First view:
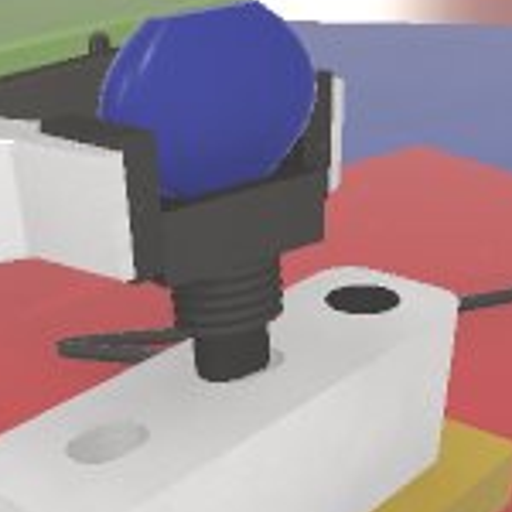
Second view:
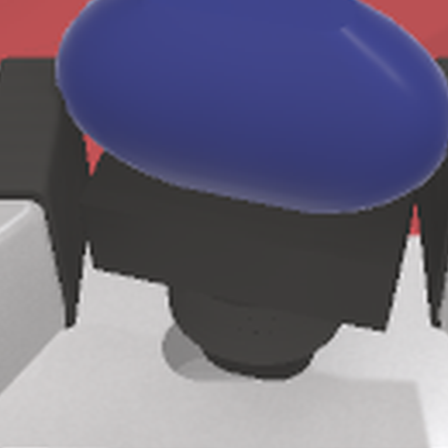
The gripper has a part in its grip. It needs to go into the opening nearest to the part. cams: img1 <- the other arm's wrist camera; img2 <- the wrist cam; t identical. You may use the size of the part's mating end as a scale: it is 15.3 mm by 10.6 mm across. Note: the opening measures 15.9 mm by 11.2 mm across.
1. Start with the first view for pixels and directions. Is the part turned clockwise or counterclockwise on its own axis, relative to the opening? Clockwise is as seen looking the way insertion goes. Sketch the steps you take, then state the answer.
Across its tip, its midline runs from (202, 379) to (263, 357)
Matched to the opening, that would run from (208, 381) to (257, 355)
So it's rolled about 15° clockwise
Answer: Clockwise
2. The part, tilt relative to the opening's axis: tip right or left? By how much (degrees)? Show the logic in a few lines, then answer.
Tip at (233, 368)
50 mm back along its center line: (208, 71)
If it were straight, that would be at (224, 73)
The difference has a component of 15.8 px left
At about 6.25 px/mm, that's 15.8 / 6.25 = 2.5 mm
Its rear end leans asin(2.5 / 50) = 3° that way, so its tip points right
Answer: Right, 3°
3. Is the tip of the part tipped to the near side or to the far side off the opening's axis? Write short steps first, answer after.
If it were straight, the part would be seen about 64° from end-on
It's seen about 67° from end-on
Its rear end leans 67 - 64 = 3° to the far side, so its tip points to the near side
Answer: Near side
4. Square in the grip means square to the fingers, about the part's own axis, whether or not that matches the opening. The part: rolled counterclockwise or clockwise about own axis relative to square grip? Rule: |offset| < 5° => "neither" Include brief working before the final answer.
Across its tip, its midline runs from (202, 379) to (263, 357)
Square in the fingers, that would run from (208, 381) to (257, 355)
So it's rolled about 15° clockwise
Answer: Clockwise
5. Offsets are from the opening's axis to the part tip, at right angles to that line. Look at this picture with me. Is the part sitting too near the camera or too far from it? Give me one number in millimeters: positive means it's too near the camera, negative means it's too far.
+3.3 mm
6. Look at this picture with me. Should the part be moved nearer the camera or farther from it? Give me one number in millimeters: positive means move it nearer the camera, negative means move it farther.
-3.3 mm
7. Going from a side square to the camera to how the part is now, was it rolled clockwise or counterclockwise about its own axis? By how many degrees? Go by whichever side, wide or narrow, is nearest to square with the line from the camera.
Counterclockwise, 32°
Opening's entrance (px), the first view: (249, 362)
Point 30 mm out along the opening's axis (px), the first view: (246, 202)
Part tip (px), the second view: (257, 344)
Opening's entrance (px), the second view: (222, 345)
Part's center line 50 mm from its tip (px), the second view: (249, 63)
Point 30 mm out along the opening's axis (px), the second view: (214, 185)
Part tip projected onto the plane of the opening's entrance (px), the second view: (257, 346)
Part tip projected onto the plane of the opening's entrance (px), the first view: (233, 370)
